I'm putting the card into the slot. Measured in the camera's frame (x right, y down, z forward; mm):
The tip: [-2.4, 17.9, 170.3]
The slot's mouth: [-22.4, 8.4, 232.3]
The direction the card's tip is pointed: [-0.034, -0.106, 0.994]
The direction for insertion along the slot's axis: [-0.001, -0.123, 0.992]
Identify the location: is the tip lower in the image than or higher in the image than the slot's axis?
lower
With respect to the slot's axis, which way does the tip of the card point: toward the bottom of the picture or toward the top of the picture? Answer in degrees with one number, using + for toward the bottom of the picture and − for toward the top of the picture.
+1
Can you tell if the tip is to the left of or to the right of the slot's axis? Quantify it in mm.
20.0 mm right
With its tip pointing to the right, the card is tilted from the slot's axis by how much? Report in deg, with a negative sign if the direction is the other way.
-2
